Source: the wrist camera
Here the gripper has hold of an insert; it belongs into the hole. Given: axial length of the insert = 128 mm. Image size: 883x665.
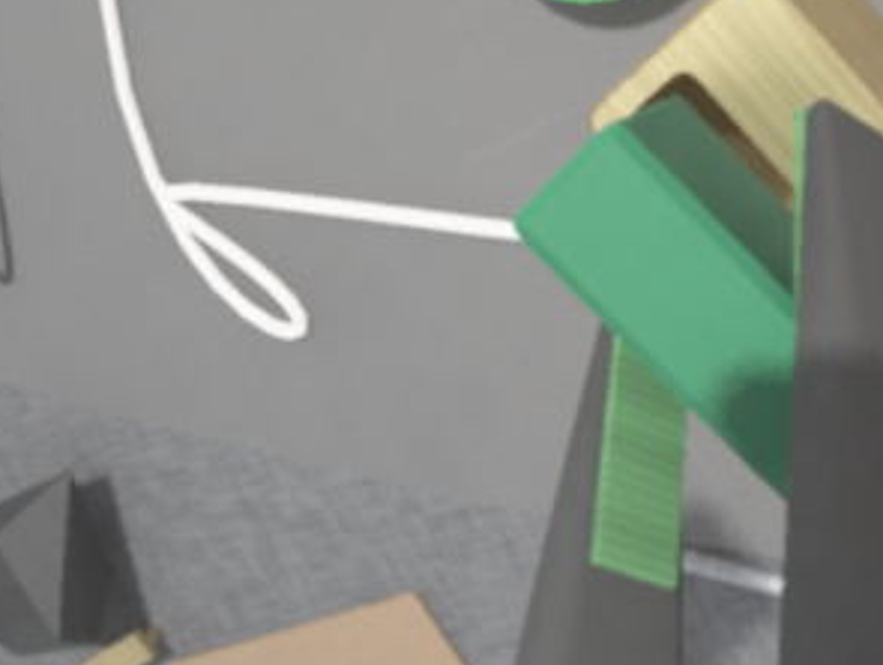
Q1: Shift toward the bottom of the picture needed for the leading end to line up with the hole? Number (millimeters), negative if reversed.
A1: -0.8
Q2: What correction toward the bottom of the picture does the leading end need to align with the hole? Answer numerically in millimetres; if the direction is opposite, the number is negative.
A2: -0.8
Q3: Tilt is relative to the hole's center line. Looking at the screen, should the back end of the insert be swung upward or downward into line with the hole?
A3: downward
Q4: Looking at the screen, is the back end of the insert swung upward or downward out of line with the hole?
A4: upward
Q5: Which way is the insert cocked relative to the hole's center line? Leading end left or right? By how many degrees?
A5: left, 13°
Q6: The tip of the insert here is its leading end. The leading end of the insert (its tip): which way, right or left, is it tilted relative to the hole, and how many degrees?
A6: Left, 13°
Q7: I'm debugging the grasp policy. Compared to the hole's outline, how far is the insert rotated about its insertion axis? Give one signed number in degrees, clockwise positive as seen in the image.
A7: -3°
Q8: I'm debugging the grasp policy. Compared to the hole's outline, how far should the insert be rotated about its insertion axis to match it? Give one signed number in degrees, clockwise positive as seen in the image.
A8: 3°
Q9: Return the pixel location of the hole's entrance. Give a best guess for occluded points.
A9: (719, 166)
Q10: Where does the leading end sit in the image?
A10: (716, 180)
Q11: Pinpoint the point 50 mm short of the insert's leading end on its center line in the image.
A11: (714, 210)
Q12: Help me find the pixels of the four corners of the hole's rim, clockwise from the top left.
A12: (623, 119), (684, 63), (818, 214), (753, 266)
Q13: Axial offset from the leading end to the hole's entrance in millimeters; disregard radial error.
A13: 6.1 mm
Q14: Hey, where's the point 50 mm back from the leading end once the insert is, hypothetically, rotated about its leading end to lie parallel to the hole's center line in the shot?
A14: (637, 277)
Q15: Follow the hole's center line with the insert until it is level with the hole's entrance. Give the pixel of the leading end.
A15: (723, 170)
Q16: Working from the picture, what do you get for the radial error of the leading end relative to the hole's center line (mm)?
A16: 1.0 mm
